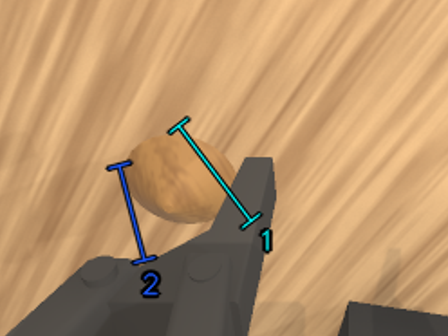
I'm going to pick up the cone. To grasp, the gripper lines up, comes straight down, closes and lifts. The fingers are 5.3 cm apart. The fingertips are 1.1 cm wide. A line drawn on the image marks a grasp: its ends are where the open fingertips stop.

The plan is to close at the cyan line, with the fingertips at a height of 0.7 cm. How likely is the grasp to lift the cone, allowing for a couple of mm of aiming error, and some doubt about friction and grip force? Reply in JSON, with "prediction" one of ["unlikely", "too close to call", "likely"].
{"prediction": "unlikely"}
